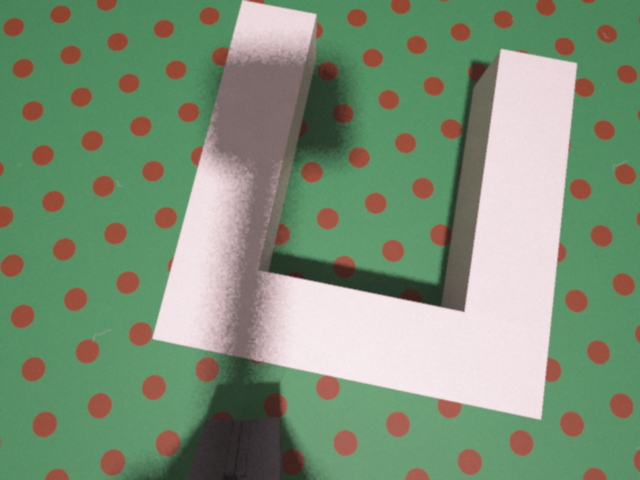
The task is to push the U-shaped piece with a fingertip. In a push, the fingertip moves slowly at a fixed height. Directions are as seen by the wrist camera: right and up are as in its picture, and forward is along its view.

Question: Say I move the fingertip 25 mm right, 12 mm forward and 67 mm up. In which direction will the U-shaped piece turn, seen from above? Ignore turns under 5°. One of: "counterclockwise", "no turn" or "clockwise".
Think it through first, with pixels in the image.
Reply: The push goes from (244, 430) to (330, 201).
In the image, it goes mostly up.
The center of mass is at (368, 229).
The push's line passes left of the center of mass.
Pushing up, left of the center of mass, turns it clockwise.
Answer: clockwise
